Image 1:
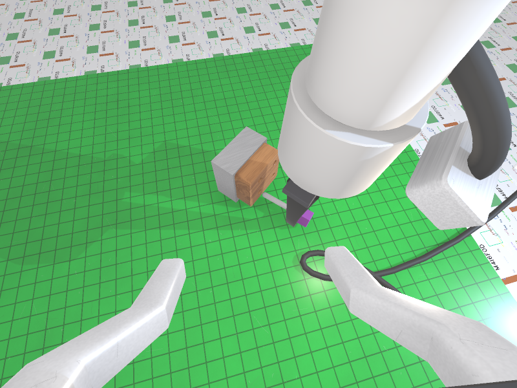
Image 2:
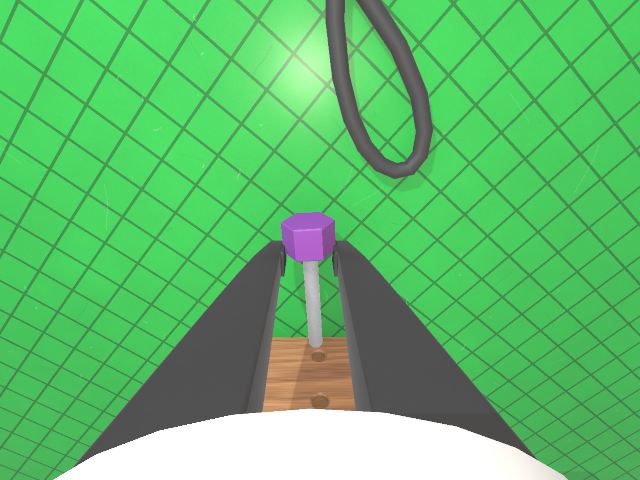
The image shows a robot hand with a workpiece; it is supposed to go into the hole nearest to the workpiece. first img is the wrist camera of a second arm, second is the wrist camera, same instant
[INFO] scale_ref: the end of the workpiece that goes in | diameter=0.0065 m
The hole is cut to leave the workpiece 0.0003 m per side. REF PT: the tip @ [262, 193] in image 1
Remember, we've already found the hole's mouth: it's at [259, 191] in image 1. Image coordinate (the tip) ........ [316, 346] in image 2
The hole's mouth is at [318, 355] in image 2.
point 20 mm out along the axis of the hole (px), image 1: [273, 200]
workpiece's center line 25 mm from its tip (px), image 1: [280, 203]
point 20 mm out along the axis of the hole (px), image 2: [319, 322]
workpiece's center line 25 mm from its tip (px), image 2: [313, 303]
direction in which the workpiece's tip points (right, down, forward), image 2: [0.05, 0.90, 0.42]
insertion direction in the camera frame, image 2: [-0.02, 0.91, 0.42]
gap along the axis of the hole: 3.7 mm
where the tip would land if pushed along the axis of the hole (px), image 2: [315, 351]
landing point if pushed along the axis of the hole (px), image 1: [260, 191]
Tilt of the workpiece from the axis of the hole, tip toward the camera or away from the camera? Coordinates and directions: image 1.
toward
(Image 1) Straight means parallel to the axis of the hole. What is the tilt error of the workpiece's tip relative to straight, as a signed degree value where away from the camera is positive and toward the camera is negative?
-2°
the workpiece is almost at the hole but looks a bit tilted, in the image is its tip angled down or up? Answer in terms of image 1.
its tip is angled down.
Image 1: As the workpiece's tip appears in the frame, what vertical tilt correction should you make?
Tip tilted up
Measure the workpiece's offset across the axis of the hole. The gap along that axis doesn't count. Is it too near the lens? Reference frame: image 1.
No
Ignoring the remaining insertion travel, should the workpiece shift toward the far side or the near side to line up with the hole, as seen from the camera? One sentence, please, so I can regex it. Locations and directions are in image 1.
It should shift toward the near side.
